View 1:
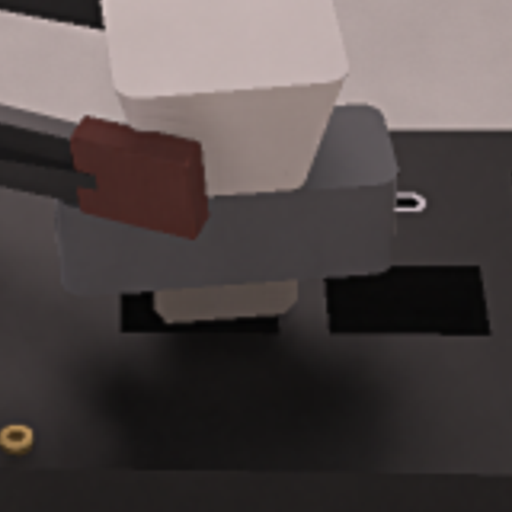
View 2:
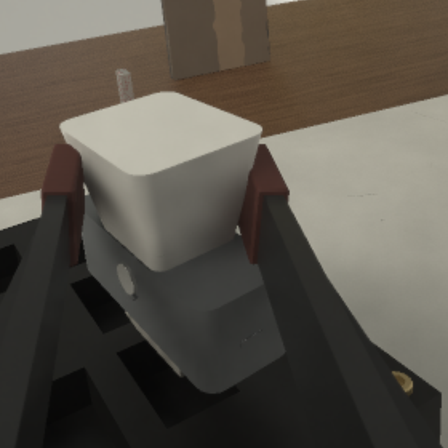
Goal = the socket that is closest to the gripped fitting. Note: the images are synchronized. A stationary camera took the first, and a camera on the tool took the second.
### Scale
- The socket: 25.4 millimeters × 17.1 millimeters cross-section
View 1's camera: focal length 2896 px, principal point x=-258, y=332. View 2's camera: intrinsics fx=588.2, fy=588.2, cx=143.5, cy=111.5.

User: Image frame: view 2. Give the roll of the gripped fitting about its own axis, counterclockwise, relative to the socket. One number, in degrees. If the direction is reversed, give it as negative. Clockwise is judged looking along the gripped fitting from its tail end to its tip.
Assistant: 5
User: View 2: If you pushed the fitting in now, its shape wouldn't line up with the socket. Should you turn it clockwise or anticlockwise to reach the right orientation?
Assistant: Turn it clockwise.
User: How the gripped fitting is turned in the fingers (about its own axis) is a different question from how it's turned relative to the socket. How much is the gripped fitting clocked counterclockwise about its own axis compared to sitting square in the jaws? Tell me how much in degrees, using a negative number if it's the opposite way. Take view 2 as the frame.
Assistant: 30
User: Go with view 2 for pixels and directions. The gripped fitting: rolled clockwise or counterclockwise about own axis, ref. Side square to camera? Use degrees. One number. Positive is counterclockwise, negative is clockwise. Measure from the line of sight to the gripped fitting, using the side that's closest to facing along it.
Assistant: 29
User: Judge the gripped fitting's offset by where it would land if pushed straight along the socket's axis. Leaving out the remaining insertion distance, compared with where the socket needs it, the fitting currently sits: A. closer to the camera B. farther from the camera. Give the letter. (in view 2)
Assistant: B
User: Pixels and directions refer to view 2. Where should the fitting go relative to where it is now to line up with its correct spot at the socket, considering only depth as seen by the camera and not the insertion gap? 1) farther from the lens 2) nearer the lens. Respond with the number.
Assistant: 2
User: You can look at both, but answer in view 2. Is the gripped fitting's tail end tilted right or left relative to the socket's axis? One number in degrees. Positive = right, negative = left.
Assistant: 1
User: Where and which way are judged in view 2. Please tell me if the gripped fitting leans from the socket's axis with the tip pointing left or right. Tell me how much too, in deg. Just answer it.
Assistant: Left, 1°
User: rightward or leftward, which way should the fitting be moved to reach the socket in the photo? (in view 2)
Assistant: leftward
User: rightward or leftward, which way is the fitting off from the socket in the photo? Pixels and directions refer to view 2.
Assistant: rightward
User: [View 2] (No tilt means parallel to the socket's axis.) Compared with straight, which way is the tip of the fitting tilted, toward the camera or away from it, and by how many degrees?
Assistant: Away from the camera, 2°
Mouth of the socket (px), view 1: x=197, y=298
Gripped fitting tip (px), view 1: x=221, y=294
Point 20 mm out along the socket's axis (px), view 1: x=203, y=202
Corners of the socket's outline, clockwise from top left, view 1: x=118, y=263, x=274, y=264, x=279, y=333, x=120, y=332
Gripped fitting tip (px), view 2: x=179, y=340
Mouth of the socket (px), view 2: x=174, y=370
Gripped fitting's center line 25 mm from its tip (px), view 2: x=168, y=244
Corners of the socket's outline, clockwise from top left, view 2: x=115, y=352, x=180, y=324, x=240, y=391, x=167, y=429
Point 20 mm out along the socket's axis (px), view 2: x=163, y=293
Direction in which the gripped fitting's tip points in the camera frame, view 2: [0.11, 0.93, 0.34]
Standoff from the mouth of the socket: 0.0040 m
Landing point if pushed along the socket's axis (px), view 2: x=181, y=354
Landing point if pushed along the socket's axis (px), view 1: x=220, y=313
